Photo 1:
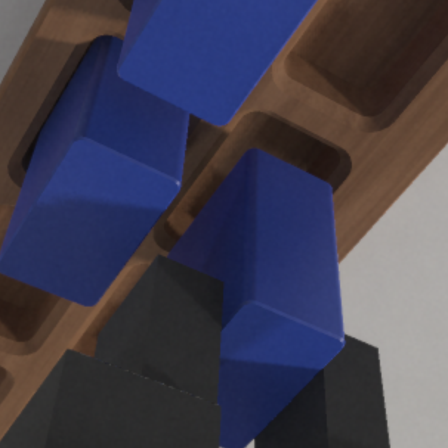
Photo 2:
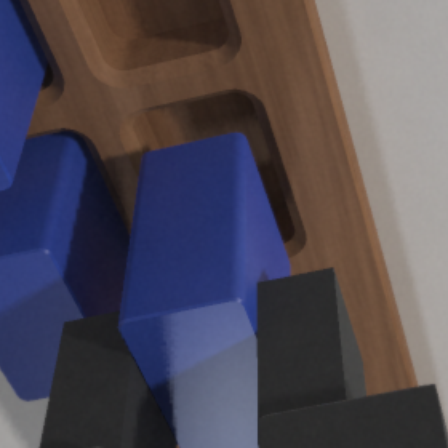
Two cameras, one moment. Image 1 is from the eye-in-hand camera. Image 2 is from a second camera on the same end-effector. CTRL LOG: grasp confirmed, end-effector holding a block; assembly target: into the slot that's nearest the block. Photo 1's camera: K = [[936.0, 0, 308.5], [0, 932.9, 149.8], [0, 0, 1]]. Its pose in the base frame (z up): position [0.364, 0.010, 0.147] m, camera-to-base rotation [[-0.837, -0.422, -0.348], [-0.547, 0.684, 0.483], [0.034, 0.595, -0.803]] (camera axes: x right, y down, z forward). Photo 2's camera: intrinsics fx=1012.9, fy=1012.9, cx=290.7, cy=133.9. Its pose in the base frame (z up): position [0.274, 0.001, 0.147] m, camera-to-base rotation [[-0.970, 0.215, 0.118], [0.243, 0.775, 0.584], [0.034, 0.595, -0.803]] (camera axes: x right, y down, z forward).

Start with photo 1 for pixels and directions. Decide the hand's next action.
It's lined up and straight, so guide it straight in.

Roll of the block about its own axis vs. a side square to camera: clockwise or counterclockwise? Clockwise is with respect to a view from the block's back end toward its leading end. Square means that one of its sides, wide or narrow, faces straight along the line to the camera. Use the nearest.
Clockwise
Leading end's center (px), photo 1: [247, 223]
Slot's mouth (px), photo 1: [249, 201]
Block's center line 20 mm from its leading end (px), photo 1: [245, 303]
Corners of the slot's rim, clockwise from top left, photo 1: [250, 111], [348, 161], [249, 278], [157, 238]
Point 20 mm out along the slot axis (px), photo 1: [247, 276]
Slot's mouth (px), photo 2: [217, 188]
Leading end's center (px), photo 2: [218, 213]
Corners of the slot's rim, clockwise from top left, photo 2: [126, 123], [248, 95], [299, 248], [190, 270]
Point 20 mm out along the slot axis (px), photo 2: [214, 270]
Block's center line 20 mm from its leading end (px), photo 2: [215, 299]
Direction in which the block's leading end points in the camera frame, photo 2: [-0.03, -0.59, 0.80]
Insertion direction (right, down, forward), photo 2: [-0.03, -0.59, 0.80]
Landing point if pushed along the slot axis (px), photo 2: [219, 192]
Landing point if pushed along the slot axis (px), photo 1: [247, 204]

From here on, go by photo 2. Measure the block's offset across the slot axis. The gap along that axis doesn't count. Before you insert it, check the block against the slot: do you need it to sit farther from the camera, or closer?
Closer

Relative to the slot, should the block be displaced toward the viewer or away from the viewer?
Toward the viewer
